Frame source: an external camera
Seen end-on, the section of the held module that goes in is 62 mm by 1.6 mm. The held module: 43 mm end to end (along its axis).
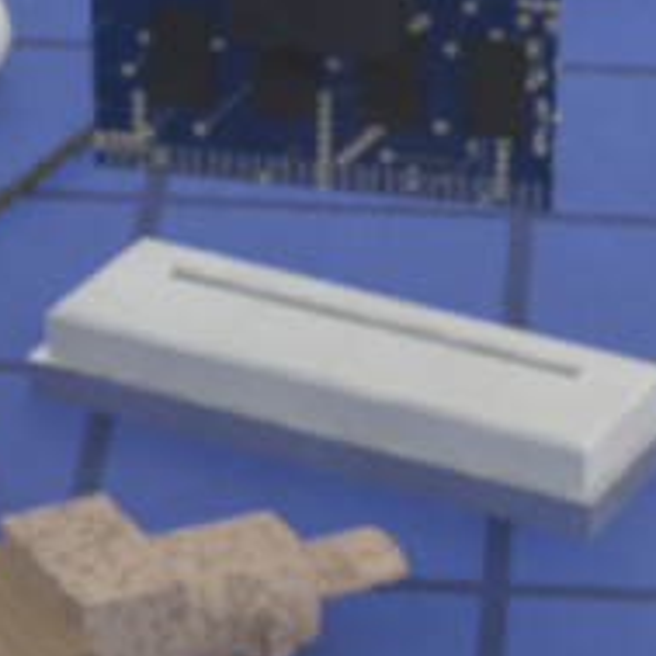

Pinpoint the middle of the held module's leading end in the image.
(323, 187)

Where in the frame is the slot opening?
(370, 319)

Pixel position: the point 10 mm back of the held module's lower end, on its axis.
(323, 116)

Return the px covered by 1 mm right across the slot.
7.3

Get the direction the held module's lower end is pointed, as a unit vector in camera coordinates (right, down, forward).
[-0.05, 0.82, 0.58]

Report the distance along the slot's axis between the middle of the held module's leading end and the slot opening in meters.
0.0215 m

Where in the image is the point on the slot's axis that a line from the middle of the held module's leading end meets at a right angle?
(370, 175)

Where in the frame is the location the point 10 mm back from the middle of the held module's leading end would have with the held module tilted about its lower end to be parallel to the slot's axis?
(323, 117)

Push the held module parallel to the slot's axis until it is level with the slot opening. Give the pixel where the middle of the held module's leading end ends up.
(324, 333)

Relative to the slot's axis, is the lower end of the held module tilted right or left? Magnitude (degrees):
0°

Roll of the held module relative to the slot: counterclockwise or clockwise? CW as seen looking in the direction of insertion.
counterclockwise

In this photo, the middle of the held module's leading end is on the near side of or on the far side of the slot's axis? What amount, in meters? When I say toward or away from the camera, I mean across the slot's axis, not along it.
0.0042 m to the near side

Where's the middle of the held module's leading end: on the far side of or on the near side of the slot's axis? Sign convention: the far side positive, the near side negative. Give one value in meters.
-0.0042

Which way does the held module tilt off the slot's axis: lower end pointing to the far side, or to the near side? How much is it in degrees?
2° to the near side

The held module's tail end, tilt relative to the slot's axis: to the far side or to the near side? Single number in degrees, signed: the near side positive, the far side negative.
-2
